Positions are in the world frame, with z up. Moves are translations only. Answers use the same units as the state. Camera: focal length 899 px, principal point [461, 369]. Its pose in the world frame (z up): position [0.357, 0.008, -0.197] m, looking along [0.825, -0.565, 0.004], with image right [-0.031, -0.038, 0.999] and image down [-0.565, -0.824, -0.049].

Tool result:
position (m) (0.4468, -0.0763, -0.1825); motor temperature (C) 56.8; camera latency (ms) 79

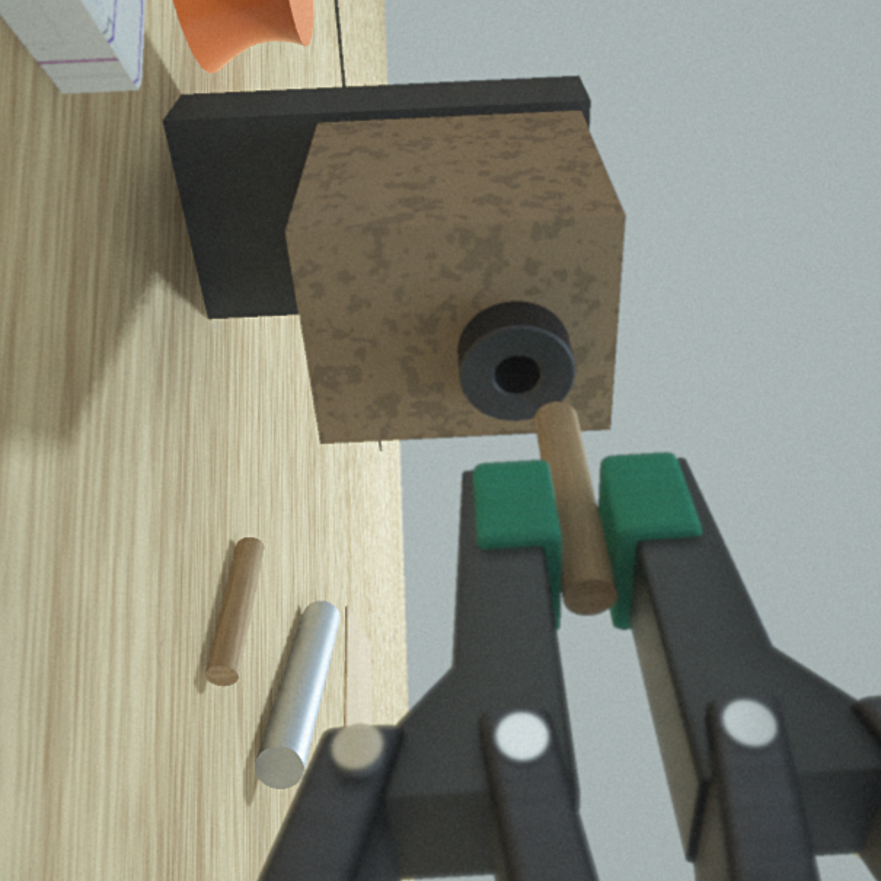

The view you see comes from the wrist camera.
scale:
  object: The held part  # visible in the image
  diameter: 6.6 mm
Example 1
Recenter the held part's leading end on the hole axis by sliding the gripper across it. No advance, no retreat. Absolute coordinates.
(0.4468, -0.0711, -0.1880)
